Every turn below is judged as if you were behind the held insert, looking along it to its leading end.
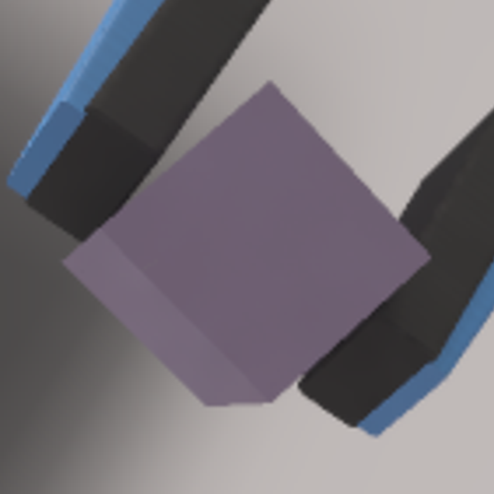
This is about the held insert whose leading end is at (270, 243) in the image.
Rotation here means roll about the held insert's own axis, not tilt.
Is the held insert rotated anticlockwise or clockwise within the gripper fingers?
anticlockwise
